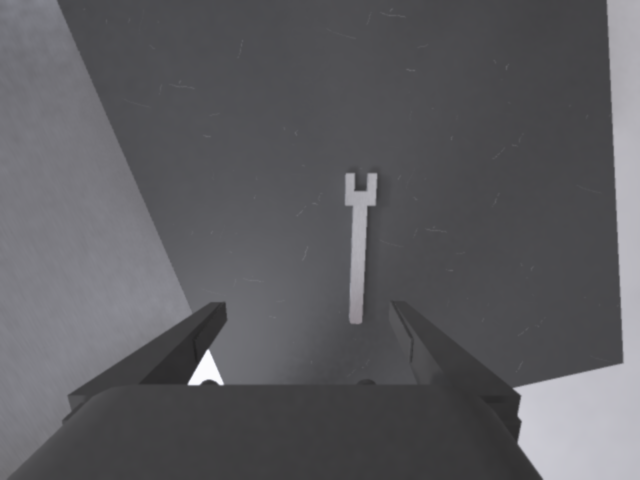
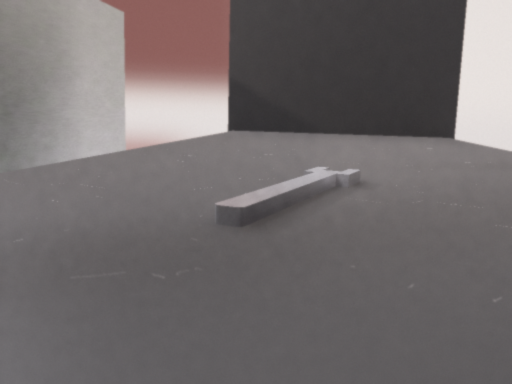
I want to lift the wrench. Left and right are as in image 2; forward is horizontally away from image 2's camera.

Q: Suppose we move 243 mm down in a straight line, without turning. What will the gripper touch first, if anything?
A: The wrench
